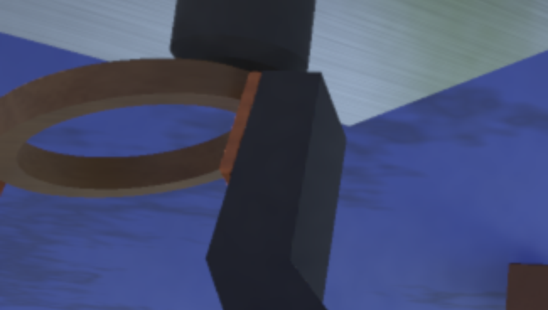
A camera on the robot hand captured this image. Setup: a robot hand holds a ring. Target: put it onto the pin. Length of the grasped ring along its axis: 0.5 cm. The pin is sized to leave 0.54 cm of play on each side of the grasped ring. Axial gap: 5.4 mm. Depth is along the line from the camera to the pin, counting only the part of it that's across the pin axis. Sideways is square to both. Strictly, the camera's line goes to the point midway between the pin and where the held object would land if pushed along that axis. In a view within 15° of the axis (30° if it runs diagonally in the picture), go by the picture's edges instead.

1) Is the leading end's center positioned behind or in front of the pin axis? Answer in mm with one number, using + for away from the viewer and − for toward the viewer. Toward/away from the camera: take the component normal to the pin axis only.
5.8
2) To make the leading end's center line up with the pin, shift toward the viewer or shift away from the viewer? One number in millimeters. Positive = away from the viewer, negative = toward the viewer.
-5.8
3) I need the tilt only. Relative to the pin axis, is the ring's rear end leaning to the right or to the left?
Right
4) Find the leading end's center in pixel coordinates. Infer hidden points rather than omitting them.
(137, 115)
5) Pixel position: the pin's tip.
(238, 74)
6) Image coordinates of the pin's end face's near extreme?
(242, 58)
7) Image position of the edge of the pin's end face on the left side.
(185, 66)
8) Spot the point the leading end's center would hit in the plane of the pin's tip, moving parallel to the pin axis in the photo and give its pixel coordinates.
(144, 74)
